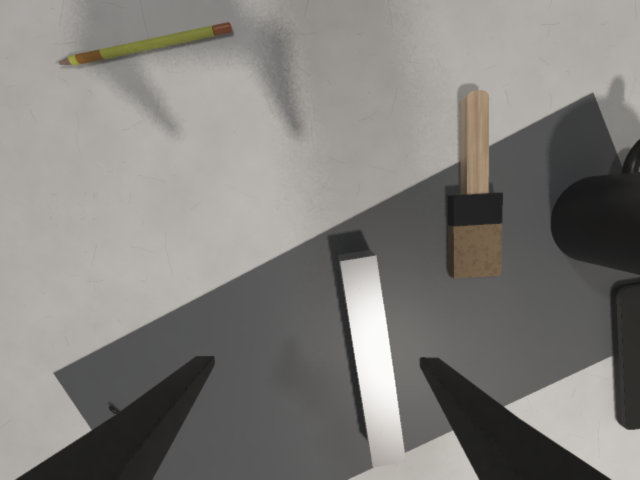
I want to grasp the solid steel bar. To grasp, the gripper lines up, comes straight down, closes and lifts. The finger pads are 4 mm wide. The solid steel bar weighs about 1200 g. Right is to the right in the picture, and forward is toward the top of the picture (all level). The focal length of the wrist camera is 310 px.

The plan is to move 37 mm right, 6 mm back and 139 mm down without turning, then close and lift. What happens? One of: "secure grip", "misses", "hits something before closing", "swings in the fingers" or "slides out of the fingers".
swings in the fingers

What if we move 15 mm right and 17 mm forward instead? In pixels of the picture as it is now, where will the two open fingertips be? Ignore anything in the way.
[253, 315] and [461, 316]

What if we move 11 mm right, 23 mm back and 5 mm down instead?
[248, 410] and [440, 411]

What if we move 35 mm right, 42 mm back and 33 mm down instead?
[310, 407] and [464, 408]

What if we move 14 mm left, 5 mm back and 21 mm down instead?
[199, 346] and [372, 347]
